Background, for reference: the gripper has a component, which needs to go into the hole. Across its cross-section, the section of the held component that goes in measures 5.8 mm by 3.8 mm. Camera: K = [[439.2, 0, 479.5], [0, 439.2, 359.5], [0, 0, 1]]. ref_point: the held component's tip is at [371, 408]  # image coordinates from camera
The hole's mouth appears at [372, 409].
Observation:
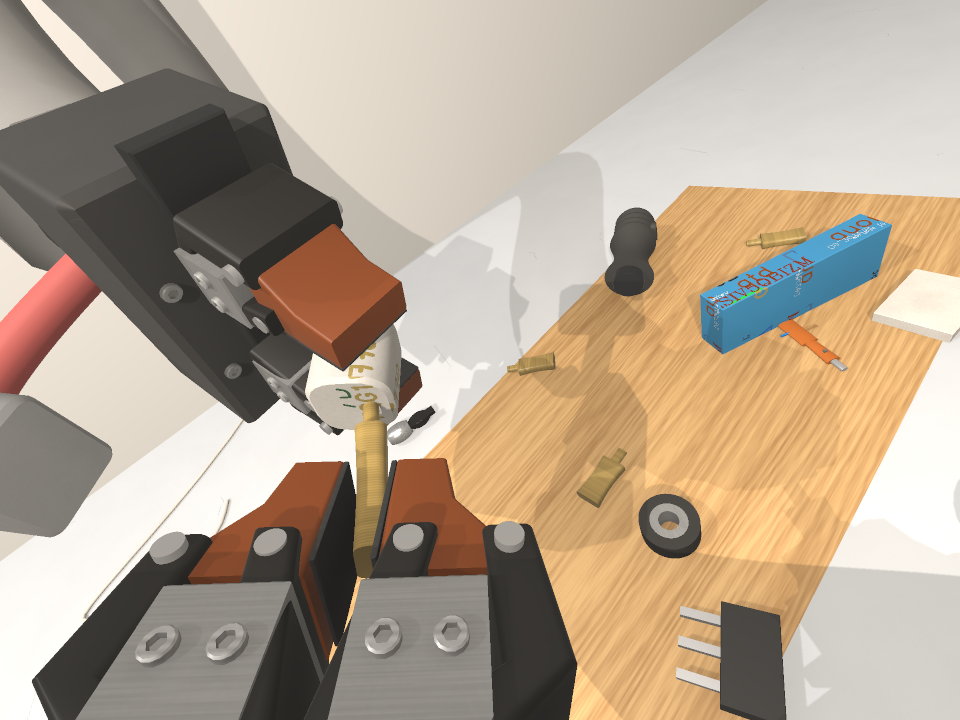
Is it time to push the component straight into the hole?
Not yet. Swing the component's tail end 5° left and 10° farther from the camera, pivoting on its tip. Roll it 8° counterclockwise, as seen from its tail end. Shift the component 1.7 mm farther from the camera. Then guide it straight in.

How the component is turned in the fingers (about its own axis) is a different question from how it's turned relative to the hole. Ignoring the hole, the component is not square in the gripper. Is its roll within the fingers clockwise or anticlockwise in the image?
Clockwise

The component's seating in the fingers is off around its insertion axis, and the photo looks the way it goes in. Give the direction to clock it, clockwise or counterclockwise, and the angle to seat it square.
counterclockwise, 7°

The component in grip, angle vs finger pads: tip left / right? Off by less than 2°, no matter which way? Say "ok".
Left
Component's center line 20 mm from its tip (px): [372, 479]
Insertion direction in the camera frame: [-0.06, -0.80, 0.60]
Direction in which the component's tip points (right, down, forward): [-0.19, -0.69, 0.70]
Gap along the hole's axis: 0.7 mm
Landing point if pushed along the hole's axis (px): [371, 406]
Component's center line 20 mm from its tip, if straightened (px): [363, 487]
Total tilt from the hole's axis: 11°
